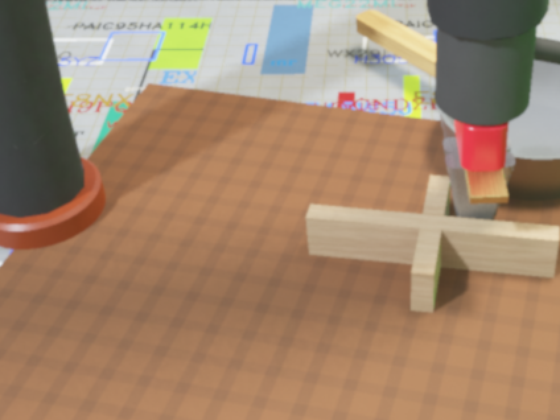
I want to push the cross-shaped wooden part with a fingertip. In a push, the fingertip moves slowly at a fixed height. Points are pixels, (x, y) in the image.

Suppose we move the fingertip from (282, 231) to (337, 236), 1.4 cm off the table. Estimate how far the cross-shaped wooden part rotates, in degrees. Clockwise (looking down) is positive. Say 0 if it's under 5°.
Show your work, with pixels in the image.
In the image, it goes mostly right.
The center of mass is at (431, 240).
The push's line passes through the center of mass.
Pushing right, through the center of mass, slides it with almost no turn.
Answer: 0
